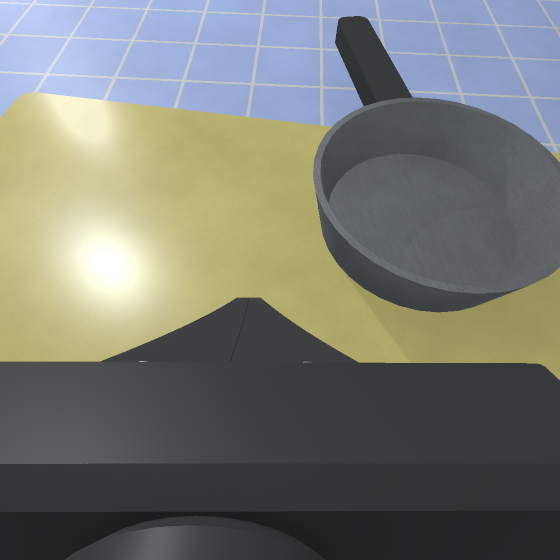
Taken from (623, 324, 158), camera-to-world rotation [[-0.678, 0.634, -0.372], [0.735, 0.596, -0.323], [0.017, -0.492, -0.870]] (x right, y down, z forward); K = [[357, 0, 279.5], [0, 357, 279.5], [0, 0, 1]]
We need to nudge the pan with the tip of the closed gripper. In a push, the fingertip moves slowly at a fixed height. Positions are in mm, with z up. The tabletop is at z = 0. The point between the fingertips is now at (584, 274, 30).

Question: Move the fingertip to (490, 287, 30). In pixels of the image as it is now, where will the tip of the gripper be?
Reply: (404, 190)

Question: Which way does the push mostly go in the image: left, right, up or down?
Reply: right

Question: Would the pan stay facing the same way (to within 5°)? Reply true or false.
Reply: true
